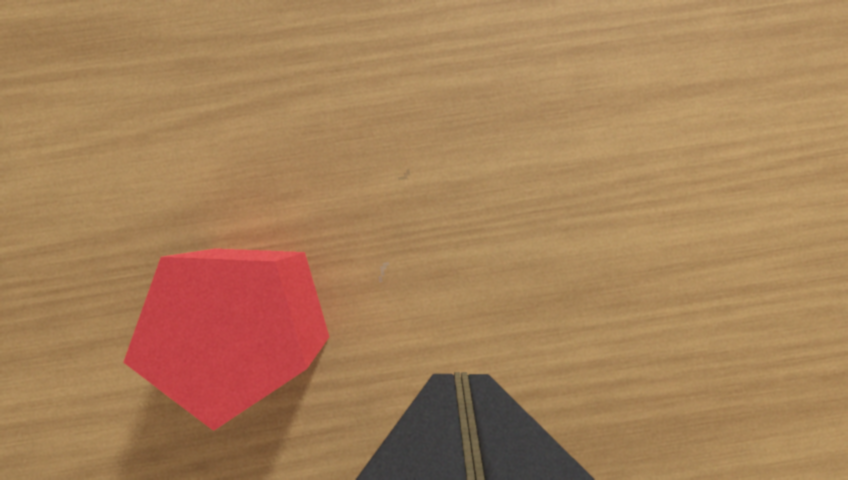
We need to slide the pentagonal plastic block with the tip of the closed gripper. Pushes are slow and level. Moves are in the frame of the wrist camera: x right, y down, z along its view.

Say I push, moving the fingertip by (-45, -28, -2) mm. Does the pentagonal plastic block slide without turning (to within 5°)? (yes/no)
no
